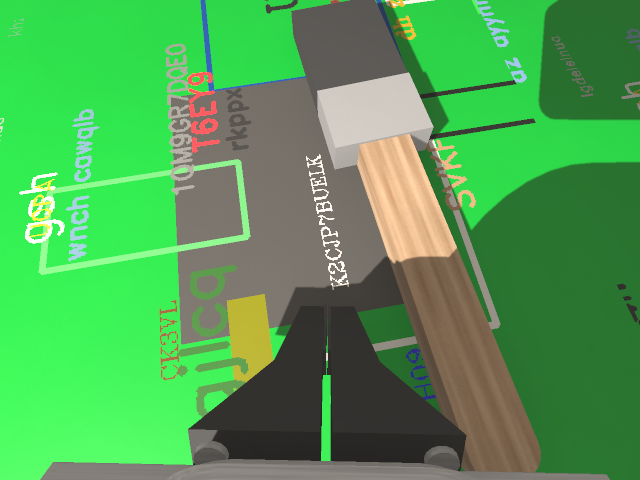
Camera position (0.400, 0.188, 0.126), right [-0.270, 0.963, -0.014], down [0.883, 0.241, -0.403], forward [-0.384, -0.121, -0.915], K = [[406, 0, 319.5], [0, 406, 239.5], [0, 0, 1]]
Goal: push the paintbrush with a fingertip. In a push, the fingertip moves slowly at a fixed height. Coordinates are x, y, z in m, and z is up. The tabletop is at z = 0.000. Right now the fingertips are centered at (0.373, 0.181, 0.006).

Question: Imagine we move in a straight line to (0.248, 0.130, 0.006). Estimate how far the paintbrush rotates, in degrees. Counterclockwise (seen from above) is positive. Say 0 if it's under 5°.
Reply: 0
